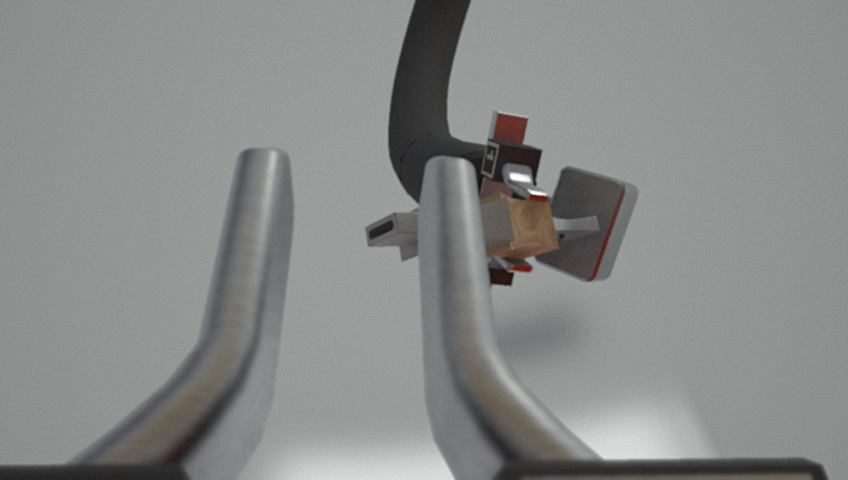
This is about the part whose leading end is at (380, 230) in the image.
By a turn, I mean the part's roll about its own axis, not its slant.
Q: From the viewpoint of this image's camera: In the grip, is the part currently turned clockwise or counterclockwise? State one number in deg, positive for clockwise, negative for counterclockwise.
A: -32

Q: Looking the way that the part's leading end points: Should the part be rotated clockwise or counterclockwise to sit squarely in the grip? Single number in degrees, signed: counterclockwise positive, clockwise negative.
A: +32

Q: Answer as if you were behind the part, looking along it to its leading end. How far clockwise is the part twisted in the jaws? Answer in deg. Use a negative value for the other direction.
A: +32

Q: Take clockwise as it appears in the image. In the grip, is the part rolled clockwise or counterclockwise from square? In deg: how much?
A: 32° counterclockwise
